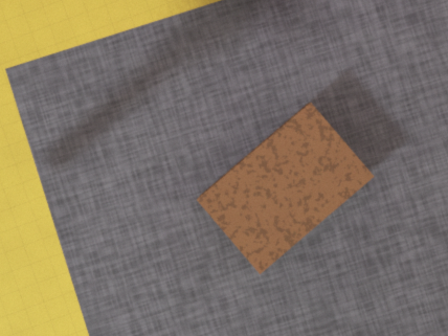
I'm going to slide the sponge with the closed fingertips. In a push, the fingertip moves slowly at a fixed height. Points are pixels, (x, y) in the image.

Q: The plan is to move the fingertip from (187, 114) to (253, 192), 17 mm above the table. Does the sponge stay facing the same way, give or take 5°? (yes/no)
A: no
